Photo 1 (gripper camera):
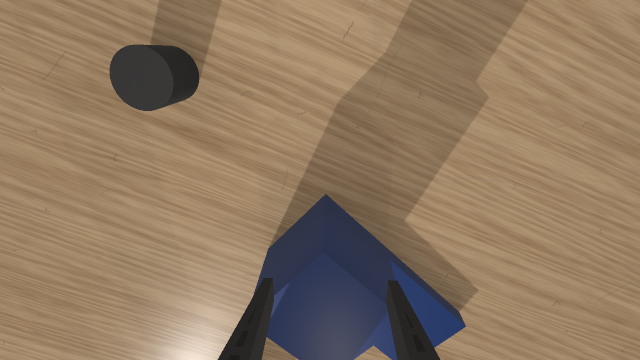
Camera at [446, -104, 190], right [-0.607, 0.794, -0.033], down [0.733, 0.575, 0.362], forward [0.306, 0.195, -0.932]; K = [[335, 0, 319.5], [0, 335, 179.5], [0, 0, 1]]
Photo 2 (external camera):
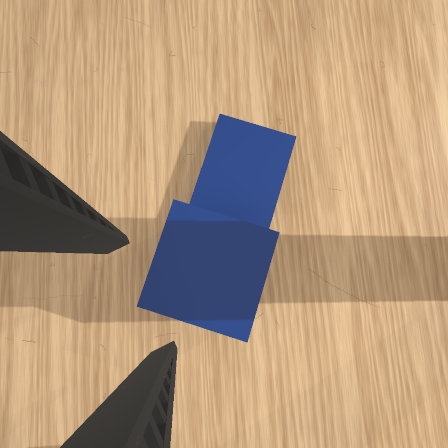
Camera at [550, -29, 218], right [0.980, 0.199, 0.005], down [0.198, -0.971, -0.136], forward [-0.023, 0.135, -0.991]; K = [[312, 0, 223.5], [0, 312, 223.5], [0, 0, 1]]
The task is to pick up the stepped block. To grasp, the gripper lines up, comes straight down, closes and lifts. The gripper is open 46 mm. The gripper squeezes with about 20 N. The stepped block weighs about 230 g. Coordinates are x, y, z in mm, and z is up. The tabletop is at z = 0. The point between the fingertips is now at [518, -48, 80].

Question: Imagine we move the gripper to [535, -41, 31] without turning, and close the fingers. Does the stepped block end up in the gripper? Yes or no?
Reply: No
